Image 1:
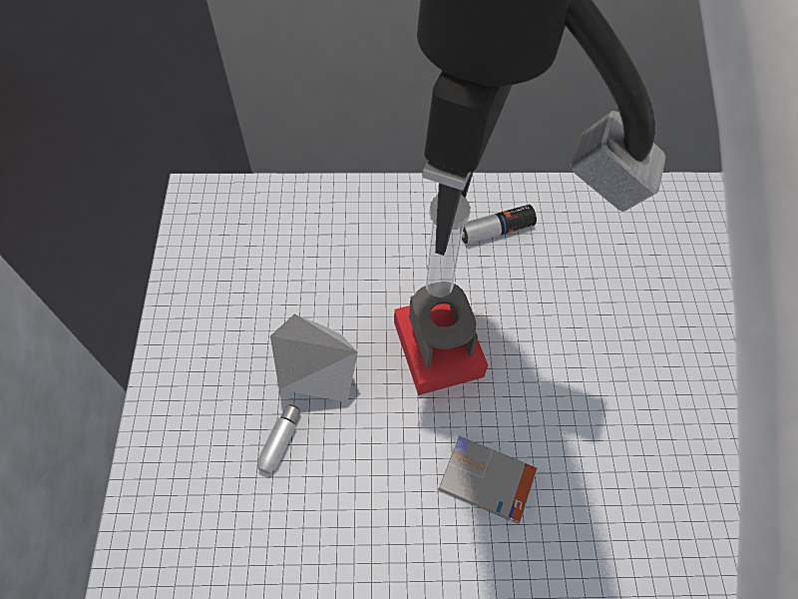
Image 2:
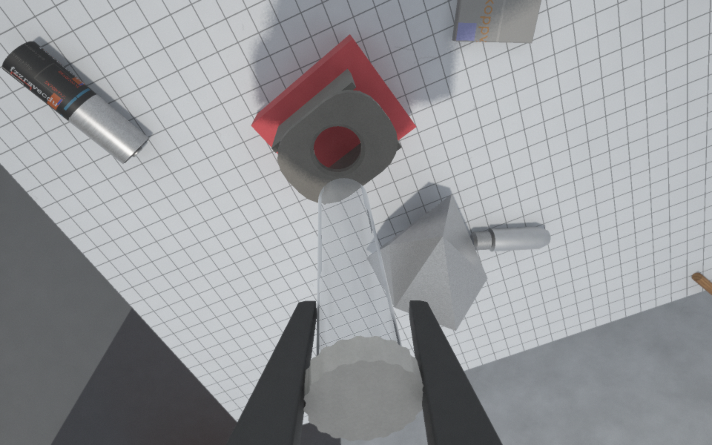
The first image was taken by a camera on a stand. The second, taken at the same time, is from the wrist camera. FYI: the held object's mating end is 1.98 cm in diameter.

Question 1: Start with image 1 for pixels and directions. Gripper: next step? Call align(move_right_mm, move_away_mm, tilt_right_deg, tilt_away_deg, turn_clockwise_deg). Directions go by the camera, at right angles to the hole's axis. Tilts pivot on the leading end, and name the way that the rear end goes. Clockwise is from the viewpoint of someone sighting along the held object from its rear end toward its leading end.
align(7.1, -0.8, 0, 0, 0)
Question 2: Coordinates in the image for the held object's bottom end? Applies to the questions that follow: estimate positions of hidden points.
[439, 286]
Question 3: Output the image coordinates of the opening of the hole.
[444, 313]
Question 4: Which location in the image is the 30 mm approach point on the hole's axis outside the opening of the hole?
[447, 293]
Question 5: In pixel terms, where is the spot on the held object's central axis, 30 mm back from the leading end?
[442, 263]
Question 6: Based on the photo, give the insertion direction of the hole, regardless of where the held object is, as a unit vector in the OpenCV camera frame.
[-0.02, 0.50, 0.87]
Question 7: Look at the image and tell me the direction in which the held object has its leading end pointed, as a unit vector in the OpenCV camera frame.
[-0.02, 0.50, 0.87]
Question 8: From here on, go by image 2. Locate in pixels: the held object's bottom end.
[343, 200]
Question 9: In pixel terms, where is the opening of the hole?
[337, 150]
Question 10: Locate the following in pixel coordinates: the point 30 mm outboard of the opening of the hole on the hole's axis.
[340, 176]
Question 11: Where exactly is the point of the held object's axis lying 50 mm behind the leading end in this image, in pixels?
[351, 277]
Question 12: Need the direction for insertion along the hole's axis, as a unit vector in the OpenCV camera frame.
[-0.07, -0.48, 0.87]
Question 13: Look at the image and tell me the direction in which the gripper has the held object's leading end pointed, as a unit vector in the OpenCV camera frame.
[-0.07, -0.48, 0.87]
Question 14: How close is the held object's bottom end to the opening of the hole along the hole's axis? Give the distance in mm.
37.1 mm
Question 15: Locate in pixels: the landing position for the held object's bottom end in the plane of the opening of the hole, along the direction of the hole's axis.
[339, 165]
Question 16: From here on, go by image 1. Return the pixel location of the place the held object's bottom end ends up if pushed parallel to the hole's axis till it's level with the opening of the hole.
[435, 310]
